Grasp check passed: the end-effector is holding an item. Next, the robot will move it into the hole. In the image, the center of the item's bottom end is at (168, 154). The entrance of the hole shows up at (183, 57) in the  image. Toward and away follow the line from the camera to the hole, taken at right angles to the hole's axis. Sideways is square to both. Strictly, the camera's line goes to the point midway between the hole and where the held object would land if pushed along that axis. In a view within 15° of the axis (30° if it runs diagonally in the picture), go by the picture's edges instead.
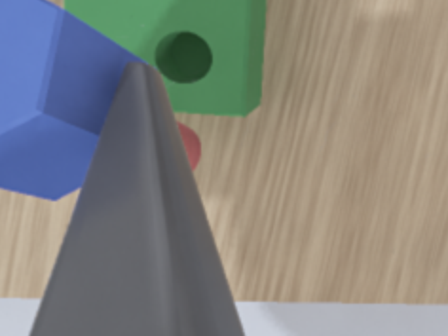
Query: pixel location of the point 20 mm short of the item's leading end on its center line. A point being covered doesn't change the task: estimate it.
(104, 126)
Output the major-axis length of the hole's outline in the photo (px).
58
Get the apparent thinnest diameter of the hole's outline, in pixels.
52
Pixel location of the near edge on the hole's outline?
(208, 45)
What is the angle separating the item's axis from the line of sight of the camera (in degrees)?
30
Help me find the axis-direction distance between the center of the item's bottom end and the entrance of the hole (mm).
44
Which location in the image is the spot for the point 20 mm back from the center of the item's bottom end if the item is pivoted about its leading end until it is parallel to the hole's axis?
(123, 186)
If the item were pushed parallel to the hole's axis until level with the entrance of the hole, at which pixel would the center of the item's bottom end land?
(231, 110)
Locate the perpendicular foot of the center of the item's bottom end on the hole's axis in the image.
(102, 85)
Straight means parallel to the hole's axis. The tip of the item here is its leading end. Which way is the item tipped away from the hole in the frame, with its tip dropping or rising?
dropping
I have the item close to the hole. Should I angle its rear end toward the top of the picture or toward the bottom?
Bottom
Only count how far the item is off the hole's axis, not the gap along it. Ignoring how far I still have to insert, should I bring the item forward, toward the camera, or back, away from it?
I should bring it back.
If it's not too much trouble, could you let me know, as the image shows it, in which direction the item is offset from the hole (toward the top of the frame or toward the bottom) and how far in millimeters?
Toward the bottom of the frame, 16 mm
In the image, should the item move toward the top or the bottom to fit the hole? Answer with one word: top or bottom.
top
